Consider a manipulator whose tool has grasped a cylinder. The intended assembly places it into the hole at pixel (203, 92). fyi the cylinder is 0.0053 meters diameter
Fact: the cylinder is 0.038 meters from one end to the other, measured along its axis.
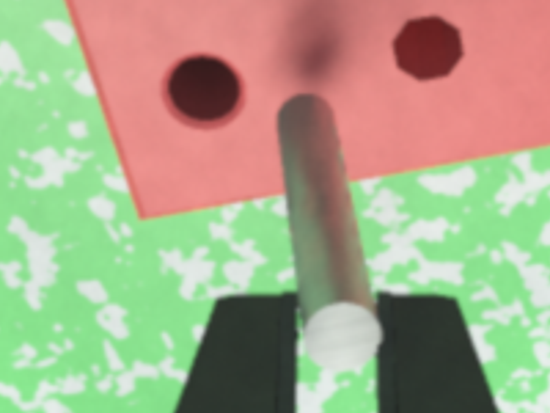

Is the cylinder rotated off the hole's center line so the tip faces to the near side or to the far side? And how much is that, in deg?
far side, 7°
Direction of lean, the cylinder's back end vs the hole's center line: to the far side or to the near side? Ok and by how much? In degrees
near side, 7°
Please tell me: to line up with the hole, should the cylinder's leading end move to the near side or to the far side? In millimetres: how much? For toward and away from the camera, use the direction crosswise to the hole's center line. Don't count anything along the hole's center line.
far side, 1.9 mm
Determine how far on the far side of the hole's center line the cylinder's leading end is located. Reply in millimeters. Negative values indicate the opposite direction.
-1.9
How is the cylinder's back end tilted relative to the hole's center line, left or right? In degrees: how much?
right, 4°
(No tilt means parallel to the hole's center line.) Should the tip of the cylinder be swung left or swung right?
It should be swung right.
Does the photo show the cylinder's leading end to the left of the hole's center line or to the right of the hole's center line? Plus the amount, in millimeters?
right, 9.4 mm
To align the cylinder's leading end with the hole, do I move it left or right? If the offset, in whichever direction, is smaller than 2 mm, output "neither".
left
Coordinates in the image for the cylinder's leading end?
(305, 121)
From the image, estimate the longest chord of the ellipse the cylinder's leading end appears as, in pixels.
60 px
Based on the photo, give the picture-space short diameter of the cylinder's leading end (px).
55 px
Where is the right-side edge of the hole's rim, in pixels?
(239, 96)
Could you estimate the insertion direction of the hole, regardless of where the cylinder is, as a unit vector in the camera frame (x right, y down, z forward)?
[0.01, -0.60, 0.80]
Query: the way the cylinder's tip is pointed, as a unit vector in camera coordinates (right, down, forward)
[-0.08, -0.51, 0.86]
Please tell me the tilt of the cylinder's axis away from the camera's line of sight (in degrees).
22°
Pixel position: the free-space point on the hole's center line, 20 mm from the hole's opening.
(185, 205)
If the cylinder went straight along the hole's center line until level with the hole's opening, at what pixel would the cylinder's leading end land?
(307, 85)
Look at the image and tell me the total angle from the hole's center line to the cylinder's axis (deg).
8°
